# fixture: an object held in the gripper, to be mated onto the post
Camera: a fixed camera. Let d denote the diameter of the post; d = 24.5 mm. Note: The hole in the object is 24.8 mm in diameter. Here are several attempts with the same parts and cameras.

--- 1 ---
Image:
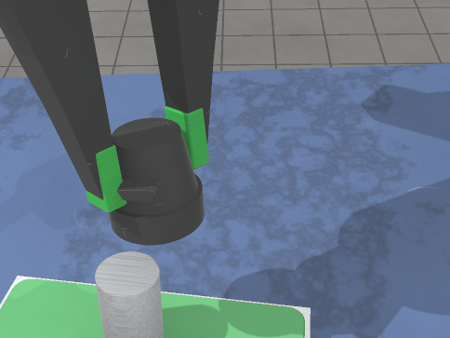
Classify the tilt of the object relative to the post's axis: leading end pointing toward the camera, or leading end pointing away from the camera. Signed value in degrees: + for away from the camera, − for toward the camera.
-4

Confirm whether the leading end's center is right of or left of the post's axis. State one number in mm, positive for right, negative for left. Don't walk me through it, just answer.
13.4
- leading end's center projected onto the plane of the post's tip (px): (160, 254)
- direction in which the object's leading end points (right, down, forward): [0.07, 0.86, 0.51]

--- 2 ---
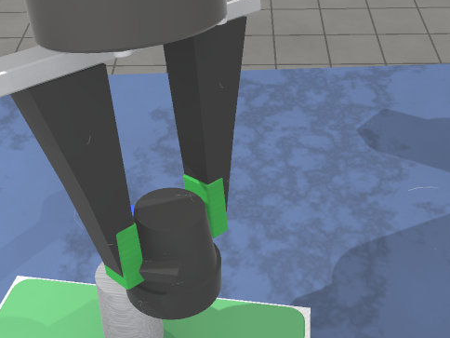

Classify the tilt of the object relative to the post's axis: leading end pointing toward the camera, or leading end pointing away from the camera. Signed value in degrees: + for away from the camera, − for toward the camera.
0

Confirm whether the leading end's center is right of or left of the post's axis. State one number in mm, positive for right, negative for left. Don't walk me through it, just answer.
17.0
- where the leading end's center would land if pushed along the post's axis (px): (173, 284)
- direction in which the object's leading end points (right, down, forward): [0.00, 0.83, 0.56]

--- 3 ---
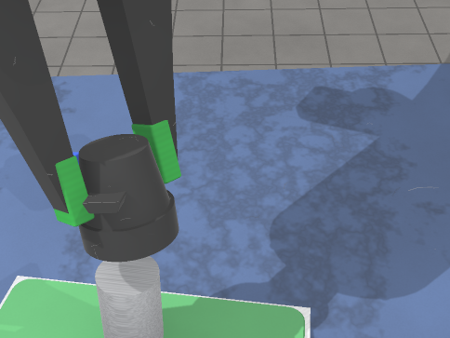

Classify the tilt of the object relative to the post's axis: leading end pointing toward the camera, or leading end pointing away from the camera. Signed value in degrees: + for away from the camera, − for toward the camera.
-11

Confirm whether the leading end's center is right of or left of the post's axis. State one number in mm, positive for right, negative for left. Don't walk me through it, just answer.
3.1
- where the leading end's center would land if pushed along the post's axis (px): (135, 268)
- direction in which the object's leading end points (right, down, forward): [0.12, 0.90, 0.41]

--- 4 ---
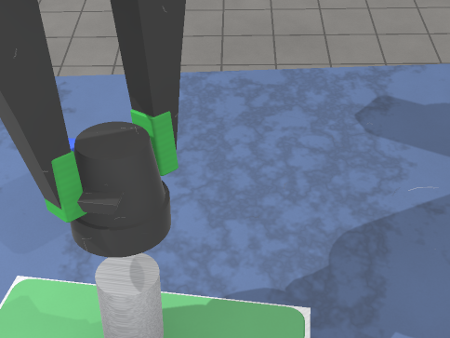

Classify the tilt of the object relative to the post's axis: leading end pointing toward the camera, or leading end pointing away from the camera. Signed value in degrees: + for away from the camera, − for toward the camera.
0

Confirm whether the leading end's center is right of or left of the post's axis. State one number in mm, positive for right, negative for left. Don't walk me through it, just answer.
0.0
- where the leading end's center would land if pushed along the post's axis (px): (127, 272)
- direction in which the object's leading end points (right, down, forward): [0.00, 0.83, 0.56]

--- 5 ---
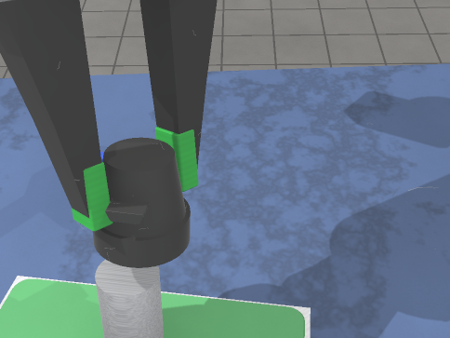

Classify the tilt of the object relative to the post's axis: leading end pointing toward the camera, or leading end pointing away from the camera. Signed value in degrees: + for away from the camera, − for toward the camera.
-3

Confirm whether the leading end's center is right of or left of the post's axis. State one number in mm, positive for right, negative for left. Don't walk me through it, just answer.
6.8
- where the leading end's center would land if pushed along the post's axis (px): (144, 267)
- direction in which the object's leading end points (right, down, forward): [-0.03, 0.86, 0.51]

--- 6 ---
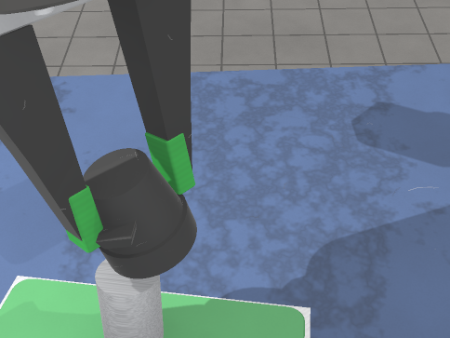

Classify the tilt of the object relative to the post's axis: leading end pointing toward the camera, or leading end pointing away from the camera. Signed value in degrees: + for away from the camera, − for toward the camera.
5

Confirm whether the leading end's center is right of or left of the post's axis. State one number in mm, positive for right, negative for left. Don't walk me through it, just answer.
10.4
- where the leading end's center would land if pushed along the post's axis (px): (154, 267)
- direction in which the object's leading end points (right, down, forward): [0.29, 0.71, 0.65]

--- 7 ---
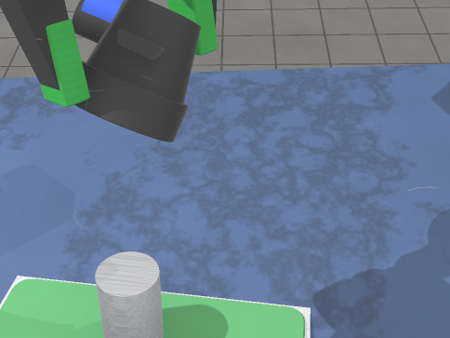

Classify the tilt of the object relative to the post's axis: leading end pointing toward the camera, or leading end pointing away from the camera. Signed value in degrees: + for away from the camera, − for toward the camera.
-22

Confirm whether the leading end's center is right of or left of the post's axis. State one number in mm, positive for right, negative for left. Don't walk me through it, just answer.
3.3
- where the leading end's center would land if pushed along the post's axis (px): (137, 281)
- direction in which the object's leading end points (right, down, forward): [-0.39, 0.91, 0.12]
